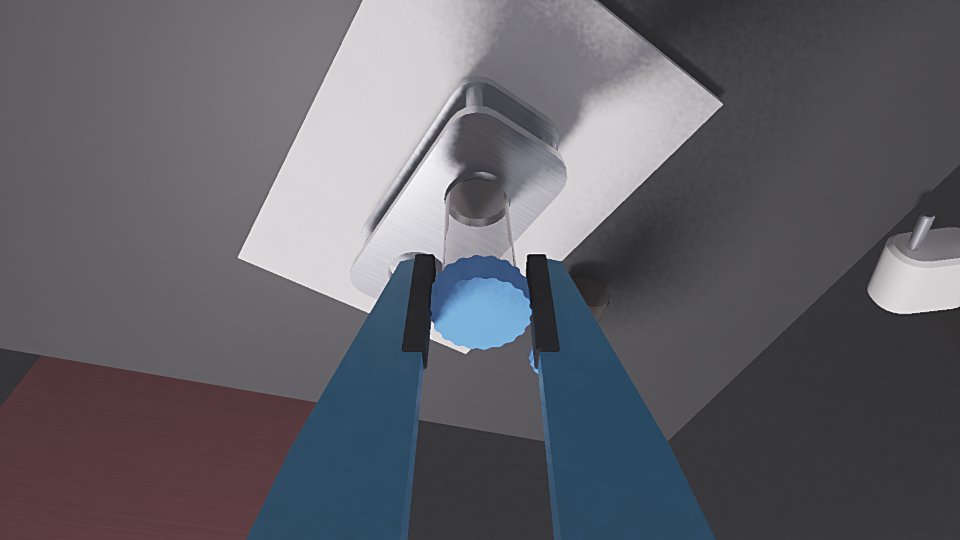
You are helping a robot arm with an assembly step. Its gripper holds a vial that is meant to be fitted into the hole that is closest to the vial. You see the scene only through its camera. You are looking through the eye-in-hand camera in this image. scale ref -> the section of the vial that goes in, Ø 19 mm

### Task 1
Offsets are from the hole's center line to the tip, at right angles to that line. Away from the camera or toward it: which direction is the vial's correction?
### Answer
Away from the camera.
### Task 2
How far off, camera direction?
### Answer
1.4 mm too close to the camera.
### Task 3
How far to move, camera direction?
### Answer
1.4 mm away from the camera.
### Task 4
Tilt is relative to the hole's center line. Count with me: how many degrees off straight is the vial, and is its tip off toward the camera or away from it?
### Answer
2 degrees, away from the camera.
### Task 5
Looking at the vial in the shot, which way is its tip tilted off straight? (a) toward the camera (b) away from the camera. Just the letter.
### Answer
b
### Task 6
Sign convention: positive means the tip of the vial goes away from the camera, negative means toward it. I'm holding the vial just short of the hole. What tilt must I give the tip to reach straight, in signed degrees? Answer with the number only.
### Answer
-2
